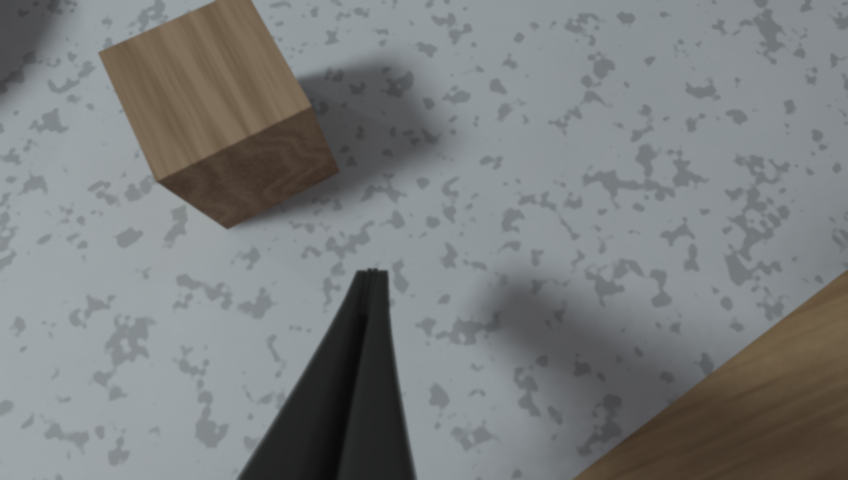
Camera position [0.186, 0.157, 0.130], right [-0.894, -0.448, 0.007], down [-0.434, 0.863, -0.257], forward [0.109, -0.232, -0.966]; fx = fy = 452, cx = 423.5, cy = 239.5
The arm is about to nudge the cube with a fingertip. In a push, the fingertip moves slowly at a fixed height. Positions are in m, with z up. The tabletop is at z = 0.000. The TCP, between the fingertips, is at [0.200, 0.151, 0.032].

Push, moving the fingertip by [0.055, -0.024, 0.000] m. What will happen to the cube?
It slides along with almost no turn.

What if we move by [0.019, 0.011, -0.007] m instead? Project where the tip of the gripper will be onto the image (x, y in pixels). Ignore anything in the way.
[282, 308]

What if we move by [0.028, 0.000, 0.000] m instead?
[263, 243]
